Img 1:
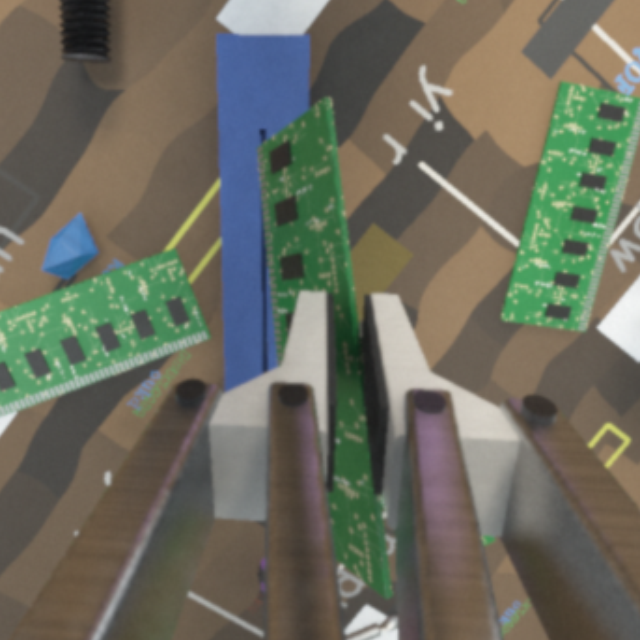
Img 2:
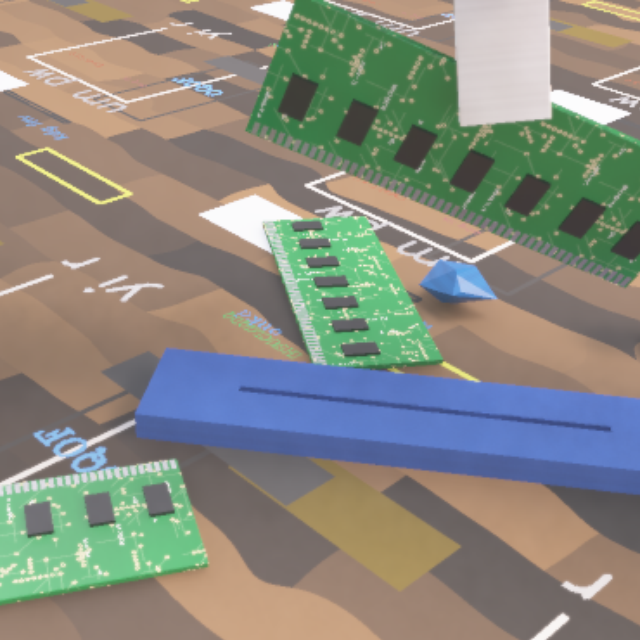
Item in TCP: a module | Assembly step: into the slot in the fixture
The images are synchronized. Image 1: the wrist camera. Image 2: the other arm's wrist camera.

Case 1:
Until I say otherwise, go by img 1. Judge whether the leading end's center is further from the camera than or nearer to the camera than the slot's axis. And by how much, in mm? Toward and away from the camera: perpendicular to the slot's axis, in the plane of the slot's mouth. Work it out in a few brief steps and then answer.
Img 1: leading end at (276, 324), slot at (264, 262)
Img 2: leading end at (442, 210), slot at (422, 408)
Let g be the gap along the axis, d the offset away from img 1's camera, and s the offset to the right in img 1
s ≈ -1.3 mm
In img 1 it looks 17.1 mm out along the axis: 0.29 g + 0.96 d + 0.01 s = 17.1
In img 2 it looks 46.9 mm out along the axis: 0.82 g - 0.14 d - 0.56 s = 46.9
Solving: g = 56.4 mm, d = 0.8 mm
Answer: further, 0.8 mm
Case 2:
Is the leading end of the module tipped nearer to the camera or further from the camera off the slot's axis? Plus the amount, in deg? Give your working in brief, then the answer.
Leading end at (276, 324)
30 mm back along its center line: (333, 326)
If it were straight, that would be at (289, 380)
The difference has a component of 32.1 px nearer to the camera
At about 4.3 px/mm, that's 32.1 / 4.3 = 7.5 mm
Its back end leans asin(7.5 / 30) = 14° that way, so its leading end points further from the camera
Answer: further, 14 degrees
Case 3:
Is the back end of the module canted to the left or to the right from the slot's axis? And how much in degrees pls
right, 24 degrees
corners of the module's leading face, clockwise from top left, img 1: (257, 156), (262, 156), (297, 512), (291, 514)
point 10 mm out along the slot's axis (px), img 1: (266, 269)
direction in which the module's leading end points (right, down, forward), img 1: [-0.43, 0.20, 0.88]
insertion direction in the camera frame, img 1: [-0.11, -0.16, 0.98]
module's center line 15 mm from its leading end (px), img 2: (470, 168)
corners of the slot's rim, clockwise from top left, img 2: (247, 386), (603, 425), (604, 430), (245, 391)
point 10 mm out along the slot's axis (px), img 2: (426, 377)
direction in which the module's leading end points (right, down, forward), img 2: [-0.33, 0.48, 0.81]
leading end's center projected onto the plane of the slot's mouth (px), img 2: (418, 405)
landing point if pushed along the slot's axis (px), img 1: (261, 265)
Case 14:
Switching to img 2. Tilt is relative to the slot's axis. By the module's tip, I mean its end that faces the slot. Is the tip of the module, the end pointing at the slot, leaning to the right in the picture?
No
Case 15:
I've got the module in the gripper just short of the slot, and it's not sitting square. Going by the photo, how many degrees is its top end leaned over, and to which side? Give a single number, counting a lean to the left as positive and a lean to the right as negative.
-20°
